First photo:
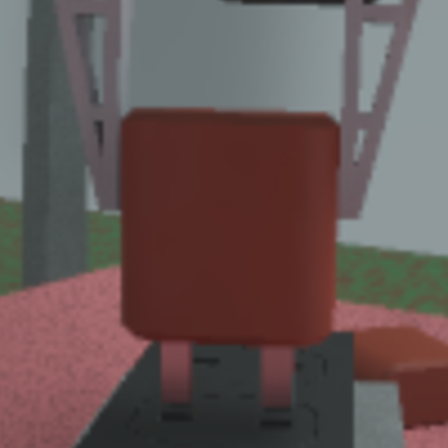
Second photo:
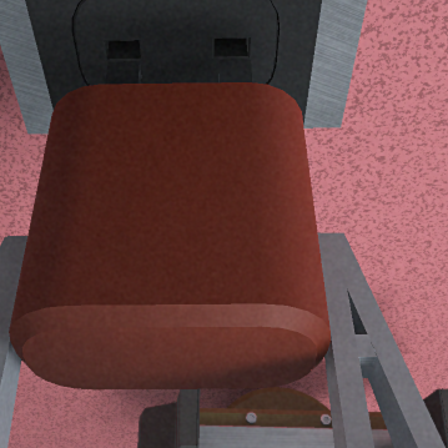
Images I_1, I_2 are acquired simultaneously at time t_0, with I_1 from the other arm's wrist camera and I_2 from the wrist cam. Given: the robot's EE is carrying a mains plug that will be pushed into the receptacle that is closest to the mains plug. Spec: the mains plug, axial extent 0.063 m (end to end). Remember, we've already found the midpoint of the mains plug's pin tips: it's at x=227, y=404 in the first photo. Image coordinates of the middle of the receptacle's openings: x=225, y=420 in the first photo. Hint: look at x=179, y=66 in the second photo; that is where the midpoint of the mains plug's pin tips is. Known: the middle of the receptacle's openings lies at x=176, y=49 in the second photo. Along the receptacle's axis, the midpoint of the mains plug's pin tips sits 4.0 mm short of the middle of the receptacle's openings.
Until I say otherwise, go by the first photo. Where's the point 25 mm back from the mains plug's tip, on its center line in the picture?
x=227, y=292
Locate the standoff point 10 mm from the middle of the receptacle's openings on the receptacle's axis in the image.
x=225, y=376
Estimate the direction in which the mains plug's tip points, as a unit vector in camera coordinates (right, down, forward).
[-0.04, 0.99, 0.13]
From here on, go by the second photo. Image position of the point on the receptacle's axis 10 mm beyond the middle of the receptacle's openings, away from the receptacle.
x=176, y=83
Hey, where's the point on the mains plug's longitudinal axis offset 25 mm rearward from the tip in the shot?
x=176, y=159
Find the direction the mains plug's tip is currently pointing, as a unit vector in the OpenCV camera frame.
[0.00, -0.78, 0.63]
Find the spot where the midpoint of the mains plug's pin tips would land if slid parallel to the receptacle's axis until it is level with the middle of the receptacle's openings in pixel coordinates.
x=179, y=53
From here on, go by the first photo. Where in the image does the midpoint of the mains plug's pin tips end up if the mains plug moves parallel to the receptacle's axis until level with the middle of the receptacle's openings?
x=227, y=421
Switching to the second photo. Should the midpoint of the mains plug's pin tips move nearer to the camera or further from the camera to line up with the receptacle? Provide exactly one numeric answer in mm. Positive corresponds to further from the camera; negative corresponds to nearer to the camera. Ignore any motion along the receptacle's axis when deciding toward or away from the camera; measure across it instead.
-1.1
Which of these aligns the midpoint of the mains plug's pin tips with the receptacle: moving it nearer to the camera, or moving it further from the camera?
Nearer
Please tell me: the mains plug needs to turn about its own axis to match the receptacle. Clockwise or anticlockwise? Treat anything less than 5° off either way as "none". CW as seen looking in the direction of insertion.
none
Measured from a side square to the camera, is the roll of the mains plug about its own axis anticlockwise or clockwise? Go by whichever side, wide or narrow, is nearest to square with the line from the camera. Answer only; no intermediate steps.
Anticlockwise
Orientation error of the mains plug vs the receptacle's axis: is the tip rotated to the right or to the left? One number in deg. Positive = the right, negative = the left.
+1
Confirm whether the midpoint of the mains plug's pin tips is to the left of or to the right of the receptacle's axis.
Right
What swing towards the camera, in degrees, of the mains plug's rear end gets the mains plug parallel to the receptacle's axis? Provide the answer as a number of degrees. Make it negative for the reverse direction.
-1
